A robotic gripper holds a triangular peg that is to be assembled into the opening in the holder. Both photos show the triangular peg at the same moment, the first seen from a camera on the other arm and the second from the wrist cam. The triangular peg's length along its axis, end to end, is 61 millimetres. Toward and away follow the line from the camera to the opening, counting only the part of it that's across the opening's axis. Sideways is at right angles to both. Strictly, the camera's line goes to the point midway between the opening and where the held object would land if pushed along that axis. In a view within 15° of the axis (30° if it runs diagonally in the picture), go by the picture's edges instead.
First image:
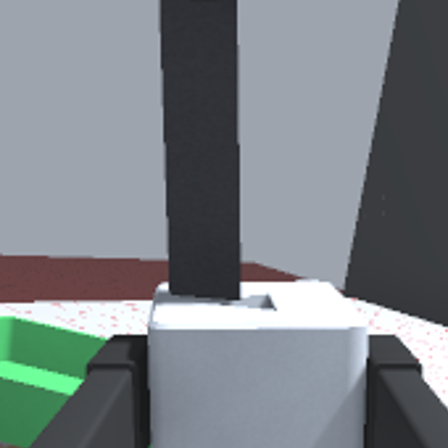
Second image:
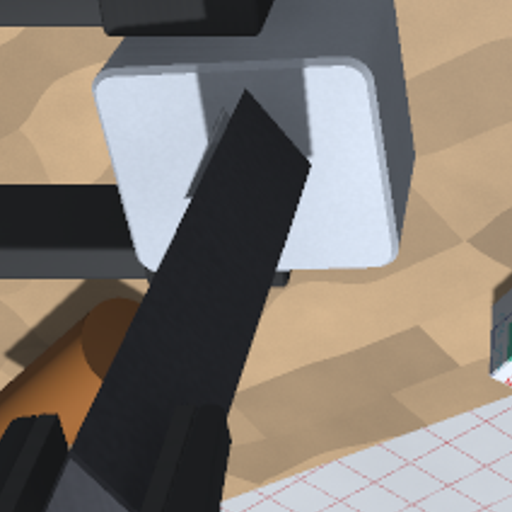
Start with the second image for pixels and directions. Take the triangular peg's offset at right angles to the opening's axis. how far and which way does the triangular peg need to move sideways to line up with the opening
1 mm left
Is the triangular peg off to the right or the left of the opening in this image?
The right
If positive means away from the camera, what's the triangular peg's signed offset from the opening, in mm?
-7 mm
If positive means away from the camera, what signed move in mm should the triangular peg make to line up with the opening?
+7 mm
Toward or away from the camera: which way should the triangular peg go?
Away from the camera
